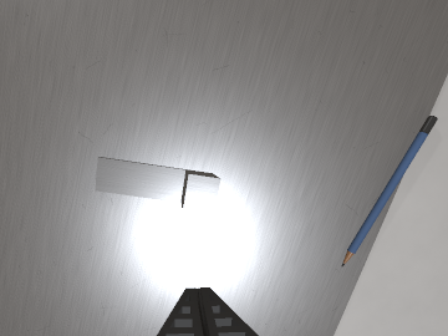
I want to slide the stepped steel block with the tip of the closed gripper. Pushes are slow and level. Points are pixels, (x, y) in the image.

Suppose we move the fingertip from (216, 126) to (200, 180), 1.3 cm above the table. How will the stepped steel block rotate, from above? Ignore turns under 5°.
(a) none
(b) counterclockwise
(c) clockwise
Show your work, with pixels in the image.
In the image, it goes mostly down.
The center of mass is at (176, 186).
The push's line passes right of the center of mass.
Pushing down, right of the center of mass, turns it clockwise.
Answer: c
